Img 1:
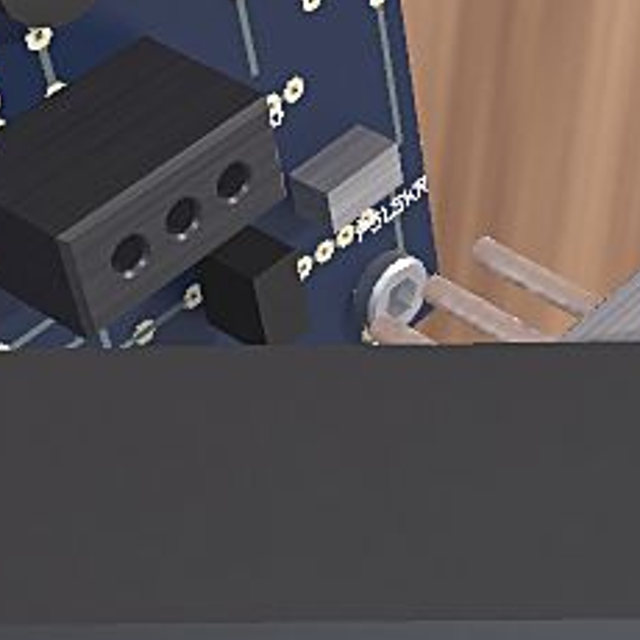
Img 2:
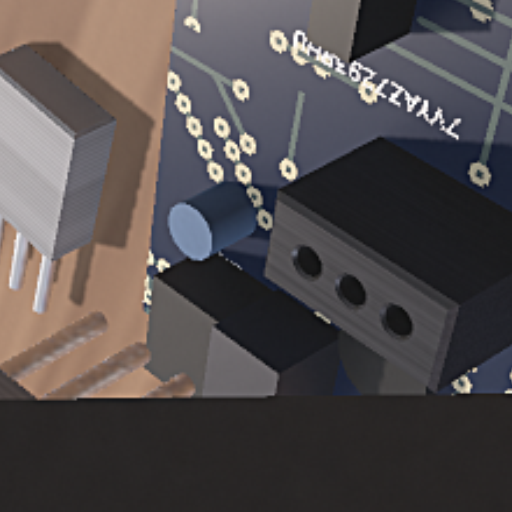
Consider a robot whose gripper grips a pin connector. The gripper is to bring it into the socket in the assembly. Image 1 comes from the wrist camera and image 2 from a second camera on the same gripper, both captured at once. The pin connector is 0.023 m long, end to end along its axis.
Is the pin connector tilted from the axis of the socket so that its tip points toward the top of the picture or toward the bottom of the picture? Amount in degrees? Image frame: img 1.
Up, 1°
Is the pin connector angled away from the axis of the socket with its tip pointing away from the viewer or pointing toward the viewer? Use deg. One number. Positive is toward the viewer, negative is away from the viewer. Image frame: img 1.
-1
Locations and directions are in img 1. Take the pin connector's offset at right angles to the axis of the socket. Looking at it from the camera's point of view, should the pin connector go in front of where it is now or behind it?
front
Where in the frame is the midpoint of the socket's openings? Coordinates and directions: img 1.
(183, 218)
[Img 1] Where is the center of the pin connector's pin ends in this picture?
(431, 287)
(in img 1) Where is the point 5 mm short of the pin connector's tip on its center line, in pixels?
(507, 330)
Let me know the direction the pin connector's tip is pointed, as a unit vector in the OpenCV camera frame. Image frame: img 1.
[-0.78, -0.40, 0.48]
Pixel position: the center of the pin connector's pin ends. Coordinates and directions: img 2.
(142, 352)
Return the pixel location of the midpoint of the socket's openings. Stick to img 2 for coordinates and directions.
(350, 291)
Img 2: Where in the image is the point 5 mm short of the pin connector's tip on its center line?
(78, 389)
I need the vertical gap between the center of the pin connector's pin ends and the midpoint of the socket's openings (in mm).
14 mm
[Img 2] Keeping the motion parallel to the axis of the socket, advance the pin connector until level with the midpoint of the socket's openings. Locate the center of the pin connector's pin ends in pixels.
(306, 260)
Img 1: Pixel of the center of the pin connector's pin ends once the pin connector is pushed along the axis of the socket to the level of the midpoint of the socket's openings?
(235, 184)
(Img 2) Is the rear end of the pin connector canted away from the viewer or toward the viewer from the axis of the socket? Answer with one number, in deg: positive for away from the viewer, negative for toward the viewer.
-1
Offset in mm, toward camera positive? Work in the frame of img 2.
-2 mm
